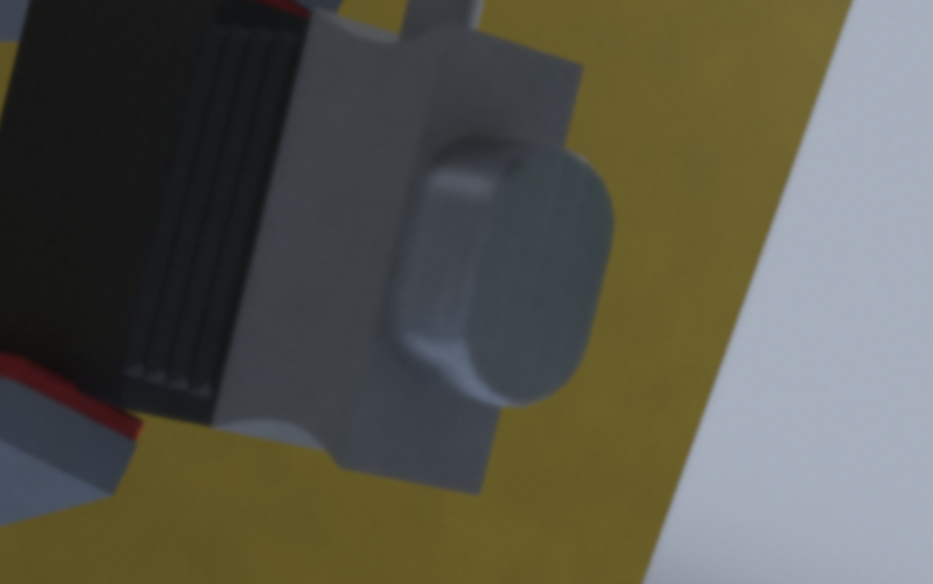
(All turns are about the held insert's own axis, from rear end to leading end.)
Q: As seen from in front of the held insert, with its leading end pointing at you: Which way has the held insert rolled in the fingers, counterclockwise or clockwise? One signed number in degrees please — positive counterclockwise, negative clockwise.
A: 14

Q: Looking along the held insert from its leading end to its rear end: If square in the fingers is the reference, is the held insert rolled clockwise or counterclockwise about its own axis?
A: counterclockwise
